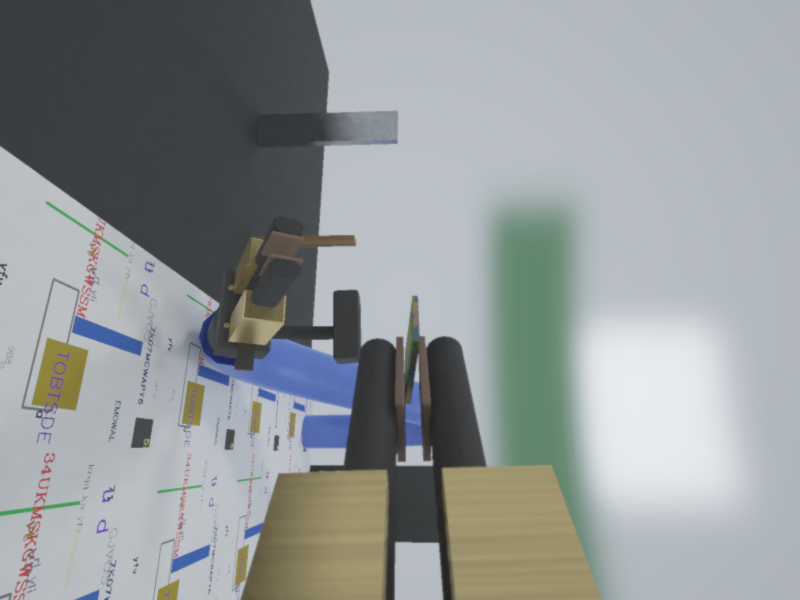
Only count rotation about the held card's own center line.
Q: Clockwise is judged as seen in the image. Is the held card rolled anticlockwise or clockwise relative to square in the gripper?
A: Clockwise
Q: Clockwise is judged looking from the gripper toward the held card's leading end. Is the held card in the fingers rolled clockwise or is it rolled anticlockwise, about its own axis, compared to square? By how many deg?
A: 8 deg clockwise
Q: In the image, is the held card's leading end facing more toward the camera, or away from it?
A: Away
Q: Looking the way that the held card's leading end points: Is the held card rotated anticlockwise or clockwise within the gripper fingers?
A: Clockwise
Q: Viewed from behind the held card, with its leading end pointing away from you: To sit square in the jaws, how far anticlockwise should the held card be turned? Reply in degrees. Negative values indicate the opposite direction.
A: 8
